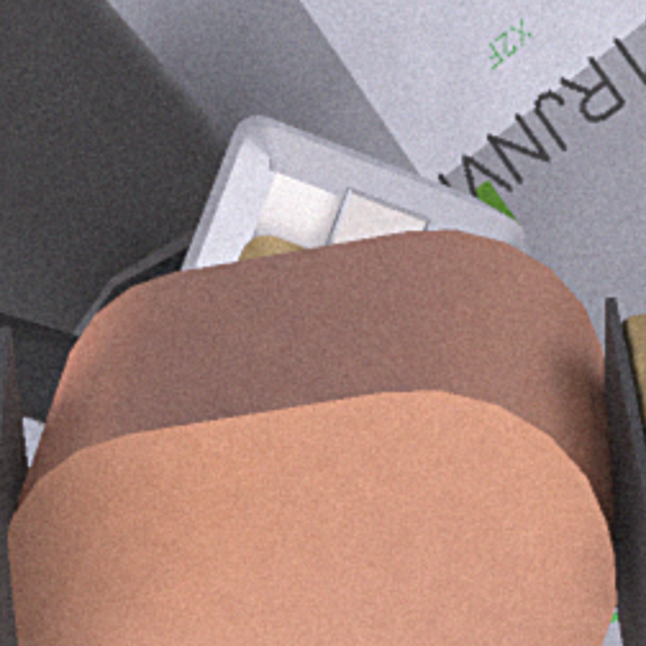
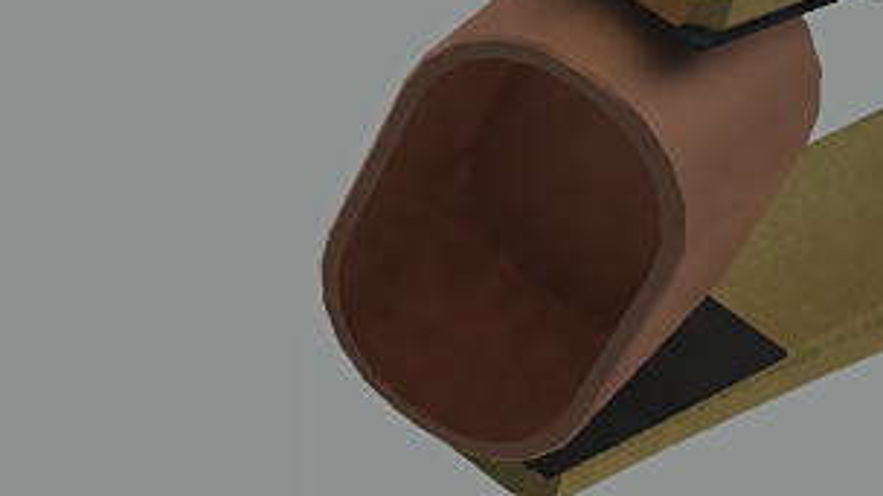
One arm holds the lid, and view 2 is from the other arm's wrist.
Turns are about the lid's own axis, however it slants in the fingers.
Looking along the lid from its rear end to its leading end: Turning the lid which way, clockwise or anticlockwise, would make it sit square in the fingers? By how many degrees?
11° clockwise
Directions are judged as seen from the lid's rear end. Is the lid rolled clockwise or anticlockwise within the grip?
Anticlockwise
